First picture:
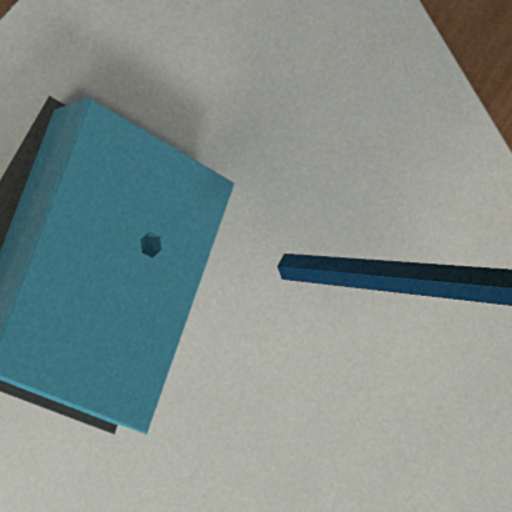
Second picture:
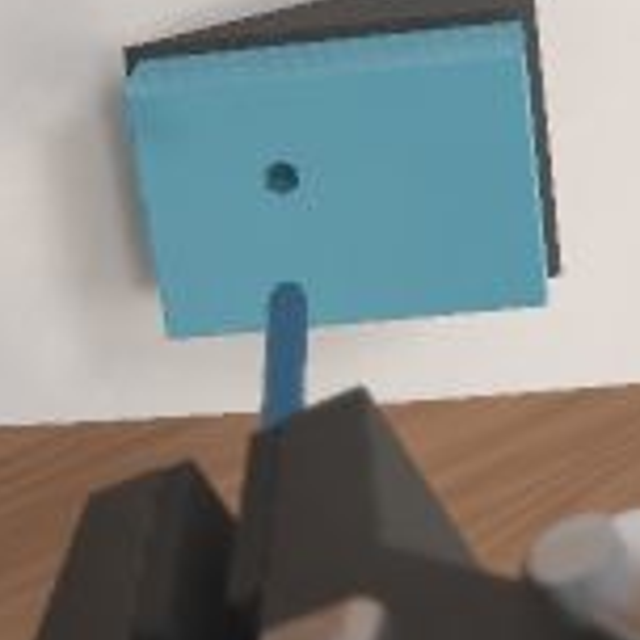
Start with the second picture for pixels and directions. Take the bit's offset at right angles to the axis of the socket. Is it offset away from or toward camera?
Toward
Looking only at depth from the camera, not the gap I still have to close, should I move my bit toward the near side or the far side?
Toward the far side.
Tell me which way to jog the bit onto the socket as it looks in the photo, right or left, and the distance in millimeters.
Left, 2.8 millimeters
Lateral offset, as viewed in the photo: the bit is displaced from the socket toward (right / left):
Right
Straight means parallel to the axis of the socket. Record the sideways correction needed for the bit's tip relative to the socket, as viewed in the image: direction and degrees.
Right, 4°
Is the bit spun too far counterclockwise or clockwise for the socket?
Counterclockwise
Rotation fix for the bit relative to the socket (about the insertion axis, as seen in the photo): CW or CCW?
CW
